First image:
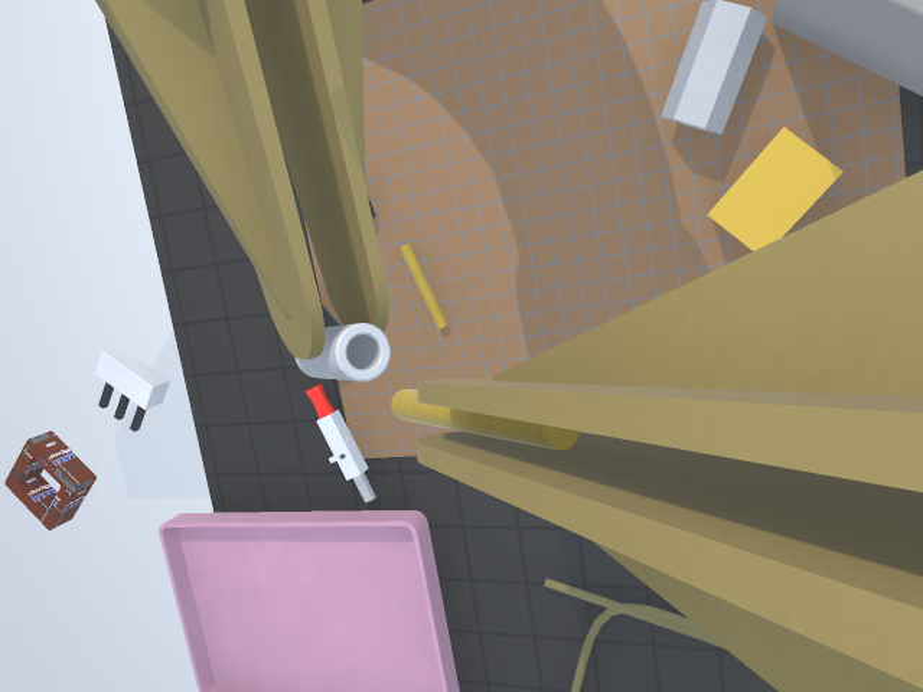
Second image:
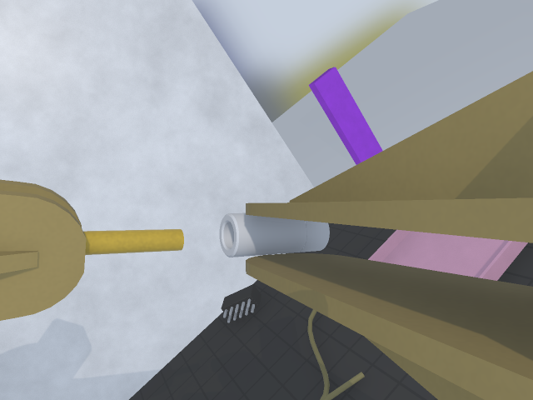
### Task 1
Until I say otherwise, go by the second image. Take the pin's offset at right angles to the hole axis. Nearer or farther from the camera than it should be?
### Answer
farther
